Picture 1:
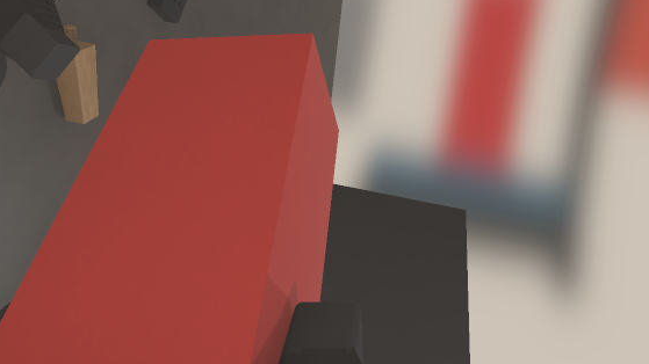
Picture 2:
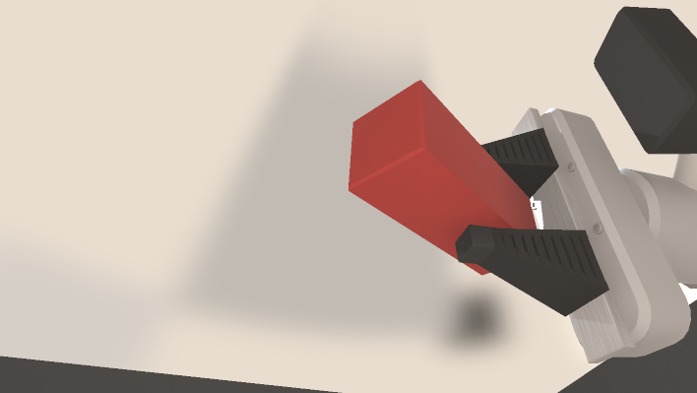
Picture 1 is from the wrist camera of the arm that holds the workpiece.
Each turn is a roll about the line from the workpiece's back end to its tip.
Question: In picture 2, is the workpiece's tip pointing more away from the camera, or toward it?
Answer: Toward
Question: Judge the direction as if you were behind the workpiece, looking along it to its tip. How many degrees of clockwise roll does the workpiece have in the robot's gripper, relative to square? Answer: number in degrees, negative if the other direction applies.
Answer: -3
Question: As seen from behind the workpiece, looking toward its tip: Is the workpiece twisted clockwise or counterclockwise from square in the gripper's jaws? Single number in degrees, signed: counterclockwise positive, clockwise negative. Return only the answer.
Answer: 3
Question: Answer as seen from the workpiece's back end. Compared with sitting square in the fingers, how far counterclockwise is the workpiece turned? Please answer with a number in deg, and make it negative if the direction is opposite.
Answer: 3
